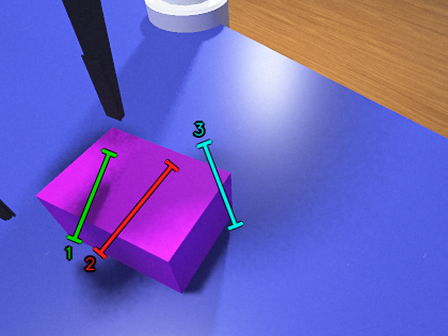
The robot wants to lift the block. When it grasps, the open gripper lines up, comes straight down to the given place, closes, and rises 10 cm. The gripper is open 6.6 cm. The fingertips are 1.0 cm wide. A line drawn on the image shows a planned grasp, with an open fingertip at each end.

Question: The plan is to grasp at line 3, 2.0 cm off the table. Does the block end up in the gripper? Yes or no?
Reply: No
